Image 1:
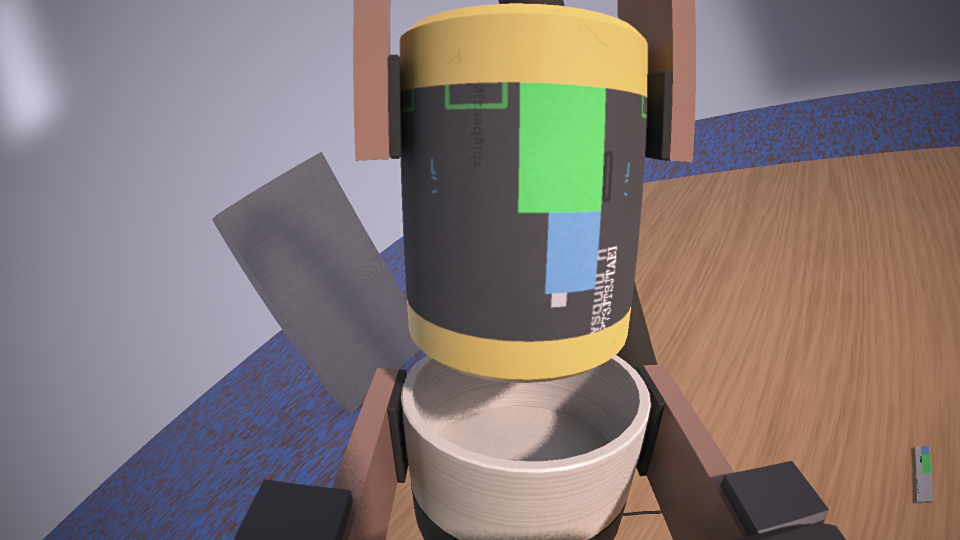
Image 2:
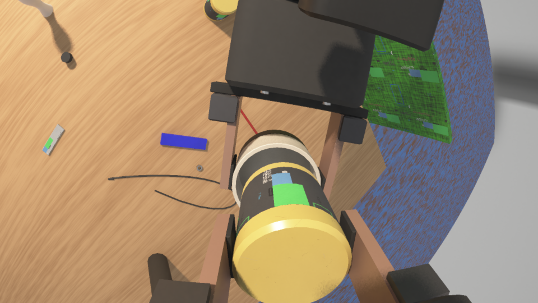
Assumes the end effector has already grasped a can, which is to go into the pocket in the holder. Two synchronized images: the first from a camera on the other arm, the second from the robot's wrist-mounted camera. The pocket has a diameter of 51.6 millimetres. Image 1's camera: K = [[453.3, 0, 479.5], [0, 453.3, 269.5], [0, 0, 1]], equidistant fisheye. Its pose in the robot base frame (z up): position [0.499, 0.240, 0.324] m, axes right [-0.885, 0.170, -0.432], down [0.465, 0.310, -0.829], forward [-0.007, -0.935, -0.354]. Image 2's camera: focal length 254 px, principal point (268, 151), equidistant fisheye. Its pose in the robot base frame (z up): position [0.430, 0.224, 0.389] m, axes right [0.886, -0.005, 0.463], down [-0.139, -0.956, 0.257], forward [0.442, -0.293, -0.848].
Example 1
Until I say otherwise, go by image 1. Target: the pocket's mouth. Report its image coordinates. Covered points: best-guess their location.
(526, 385)
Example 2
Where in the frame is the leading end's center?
(518, 329)
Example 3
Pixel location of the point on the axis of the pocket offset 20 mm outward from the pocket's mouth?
(530, 304)
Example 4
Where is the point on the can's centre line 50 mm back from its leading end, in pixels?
(523, 87)
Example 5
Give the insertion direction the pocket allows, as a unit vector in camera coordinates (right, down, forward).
[0.00, 0.95, 0.31]
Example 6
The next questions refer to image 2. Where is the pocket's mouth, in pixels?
(276, 187)
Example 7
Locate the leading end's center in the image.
(281, 198)
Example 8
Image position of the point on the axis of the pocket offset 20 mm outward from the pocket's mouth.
(278, 202)
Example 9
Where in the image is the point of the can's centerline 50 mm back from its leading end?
(290, 254)
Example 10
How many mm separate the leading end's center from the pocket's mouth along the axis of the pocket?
13.6 mm
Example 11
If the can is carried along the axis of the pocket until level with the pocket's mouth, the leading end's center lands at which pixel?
(280, 188)
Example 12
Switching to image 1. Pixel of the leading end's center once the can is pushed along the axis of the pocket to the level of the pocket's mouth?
(515, 383)
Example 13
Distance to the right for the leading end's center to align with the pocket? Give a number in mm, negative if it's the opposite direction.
2.5
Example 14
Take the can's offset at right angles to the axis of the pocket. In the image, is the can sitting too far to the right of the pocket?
No
